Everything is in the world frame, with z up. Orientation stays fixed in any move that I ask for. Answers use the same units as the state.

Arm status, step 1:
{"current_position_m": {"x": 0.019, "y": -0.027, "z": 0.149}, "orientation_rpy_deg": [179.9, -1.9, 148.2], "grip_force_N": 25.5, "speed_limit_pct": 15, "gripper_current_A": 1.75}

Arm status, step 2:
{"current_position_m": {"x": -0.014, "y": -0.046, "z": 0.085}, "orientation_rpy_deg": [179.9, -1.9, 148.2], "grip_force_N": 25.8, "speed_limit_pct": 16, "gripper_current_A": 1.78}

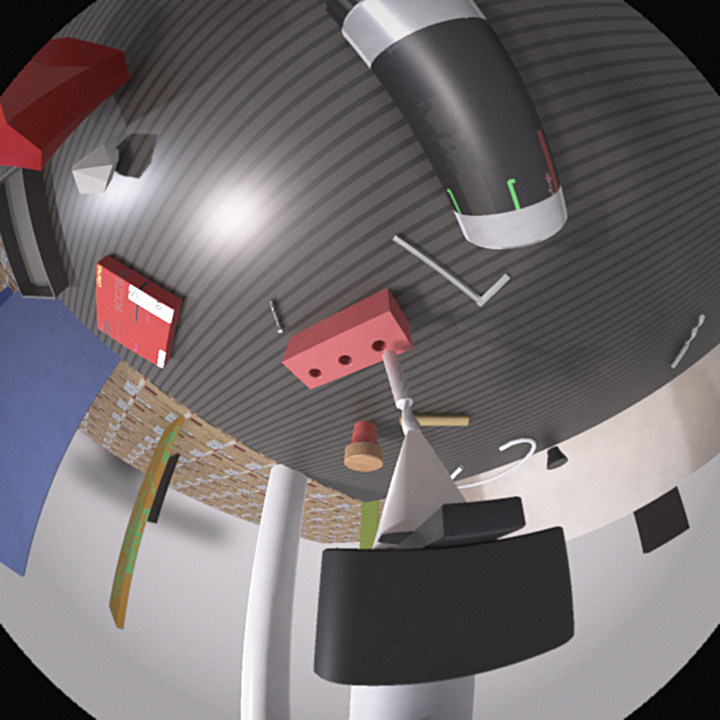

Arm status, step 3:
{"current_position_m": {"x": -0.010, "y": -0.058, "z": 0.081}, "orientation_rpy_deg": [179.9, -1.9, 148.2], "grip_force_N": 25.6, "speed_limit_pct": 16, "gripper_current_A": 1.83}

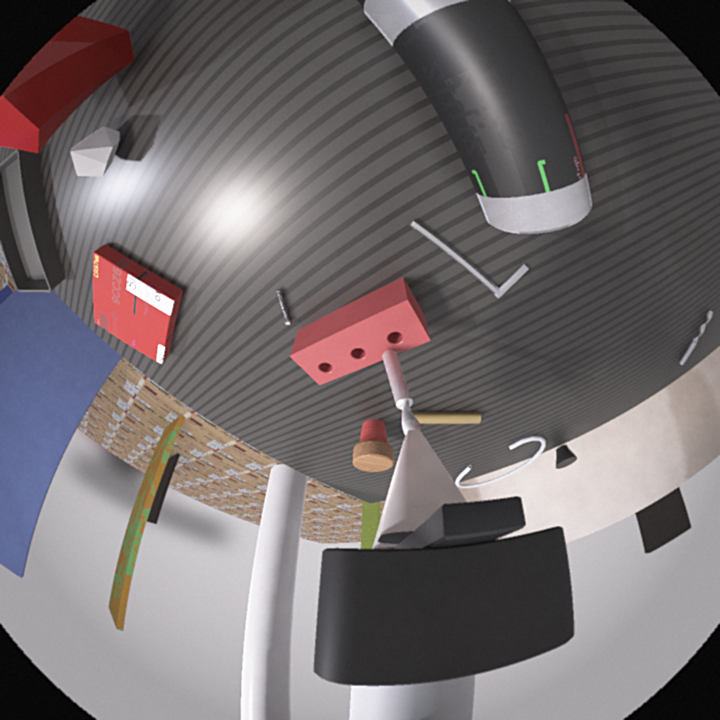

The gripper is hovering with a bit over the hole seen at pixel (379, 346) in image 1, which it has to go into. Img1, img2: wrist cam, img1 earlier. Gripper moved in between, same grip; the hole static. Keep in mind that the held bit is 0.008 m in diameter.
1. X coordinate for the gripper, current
-0.010
